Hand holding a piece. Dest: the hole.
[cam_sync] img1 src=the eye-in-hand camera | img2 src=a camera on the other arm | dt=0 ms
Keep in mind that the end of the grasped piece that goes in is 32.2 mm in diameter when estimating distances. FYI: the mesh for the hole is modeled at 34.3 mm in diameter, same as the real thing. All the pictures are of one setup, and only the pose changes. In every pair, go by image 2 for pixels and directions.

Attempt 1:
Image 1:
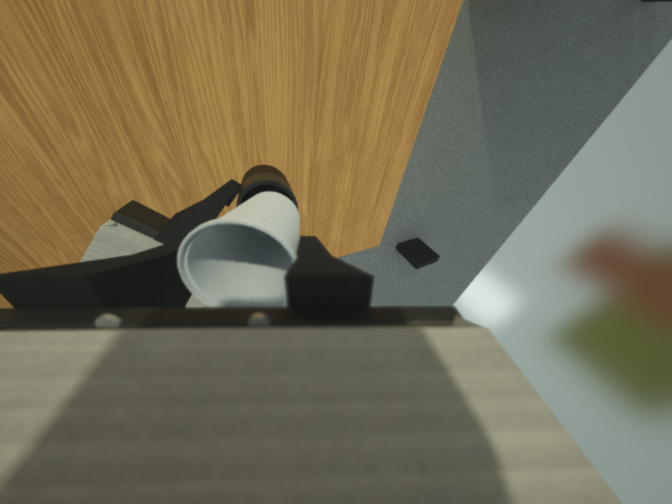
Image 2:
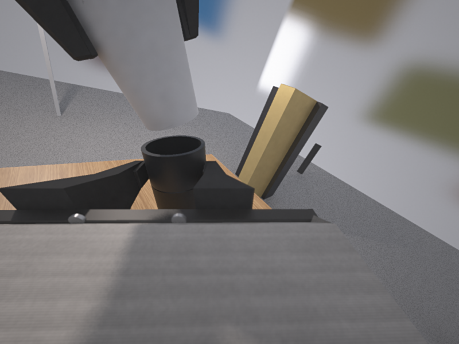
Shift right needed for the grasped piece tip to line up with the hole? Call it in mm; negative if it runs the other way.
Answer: -1.5

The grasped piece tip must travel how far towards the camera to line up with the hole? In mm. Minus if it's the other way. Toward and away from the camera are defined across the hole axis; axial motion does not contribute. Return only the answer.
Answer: 1.7

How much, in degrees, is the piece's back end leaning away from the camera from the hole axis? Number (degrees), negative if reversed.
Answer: -6

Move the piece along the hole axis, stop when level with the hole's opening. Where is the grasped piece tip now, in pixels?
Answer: (176, 143)

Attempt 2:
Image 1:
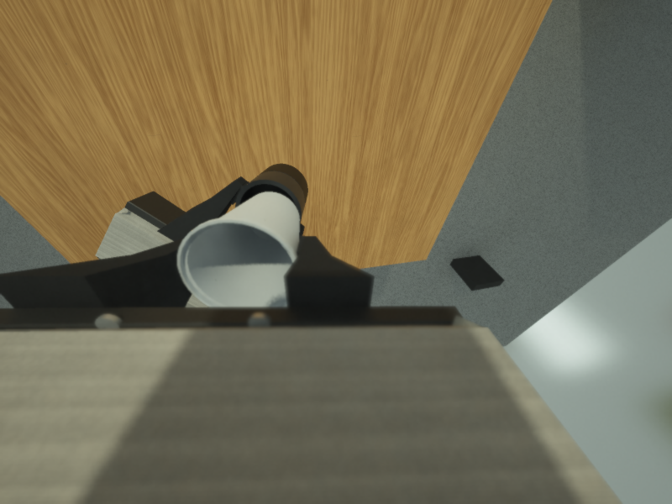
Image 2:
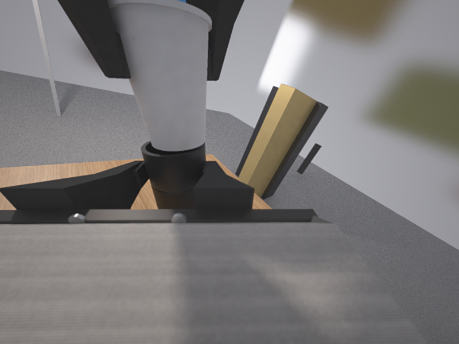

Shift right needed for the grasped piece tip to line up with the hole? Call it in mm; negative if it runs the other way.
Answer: -3.3

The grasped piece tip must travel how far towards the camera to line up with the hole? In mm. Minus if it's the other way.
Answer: -1.6

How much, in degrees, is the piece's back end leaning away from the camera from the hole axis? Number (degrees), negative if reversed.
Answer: 0

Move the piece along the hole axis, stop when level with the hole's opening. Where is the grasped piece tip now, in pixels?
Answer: (180, 144)

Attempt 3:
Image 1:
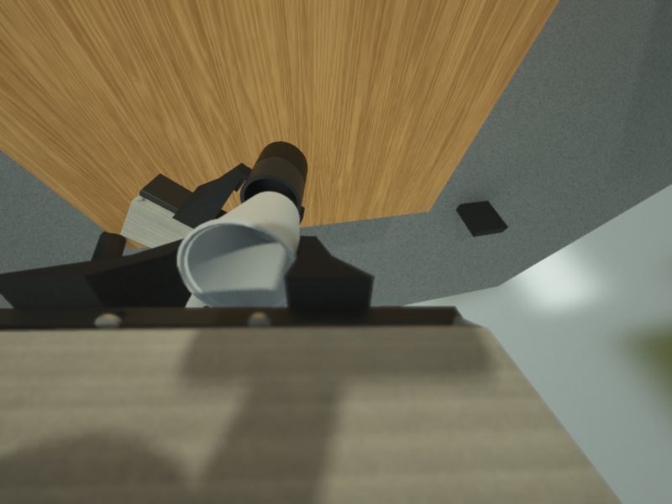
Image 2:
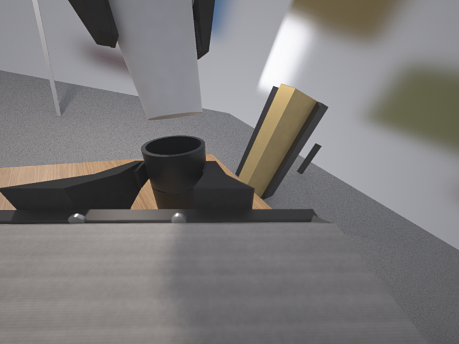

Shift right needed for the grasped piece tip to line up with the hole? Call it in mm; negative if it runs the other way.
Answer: -3.7

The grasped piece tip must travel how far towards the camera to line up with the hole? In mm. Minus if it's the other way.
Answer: 2.2

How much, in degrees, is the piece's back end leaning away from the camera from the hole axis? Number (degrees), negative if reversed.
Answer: 14

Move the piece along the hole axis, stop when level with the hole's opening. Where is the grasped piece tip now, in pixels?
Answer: (180, 142)

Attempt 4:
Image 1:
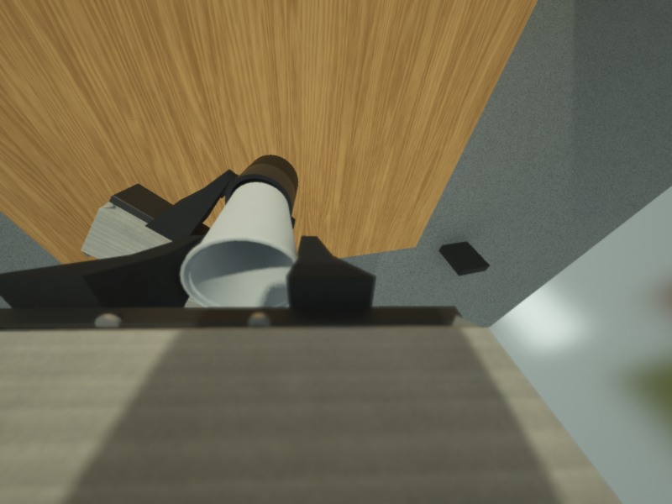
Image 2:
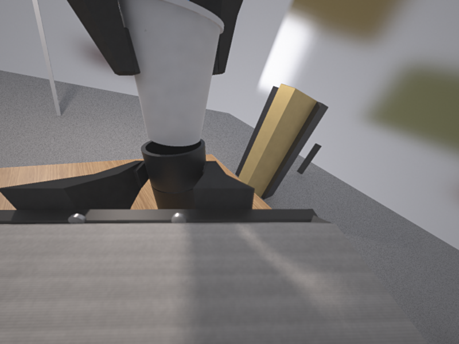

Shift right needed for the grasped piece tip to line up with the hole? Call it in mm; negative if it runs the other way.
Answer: -1.2

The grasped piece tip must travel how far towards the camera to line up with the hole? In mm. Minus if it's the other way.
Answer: 1.8

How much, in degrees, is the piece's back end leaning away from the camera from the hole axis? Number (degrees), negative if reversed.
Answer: -5

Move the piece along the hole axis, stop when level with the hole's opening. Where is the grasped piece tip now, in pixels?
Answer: (176, 143)

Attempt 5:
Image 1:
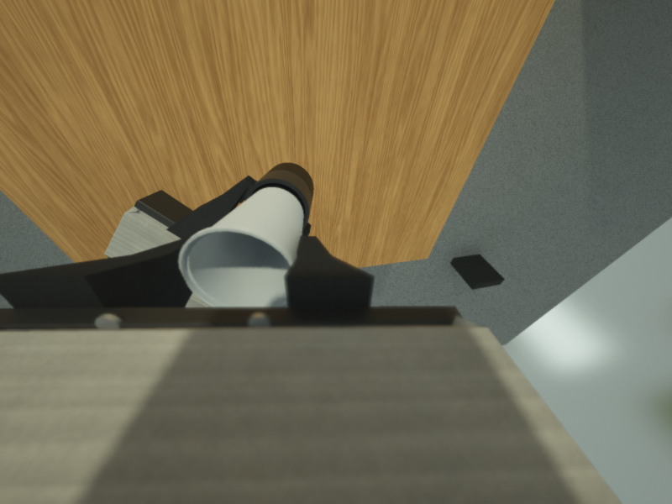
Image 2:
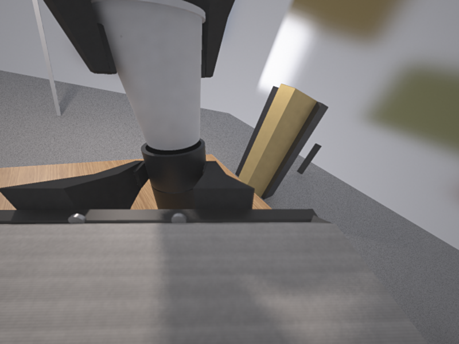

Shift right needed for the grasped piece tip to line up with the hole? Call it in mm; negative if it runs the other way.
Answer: -0.4

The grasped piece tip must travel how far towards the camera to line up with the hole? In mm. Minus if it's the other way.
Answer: 0.2

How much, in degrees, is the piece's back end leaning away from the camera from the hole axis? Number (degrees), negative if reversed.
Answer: -6

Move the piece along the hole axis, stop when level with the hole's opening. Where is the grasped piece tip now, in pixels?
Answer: (175, 144)
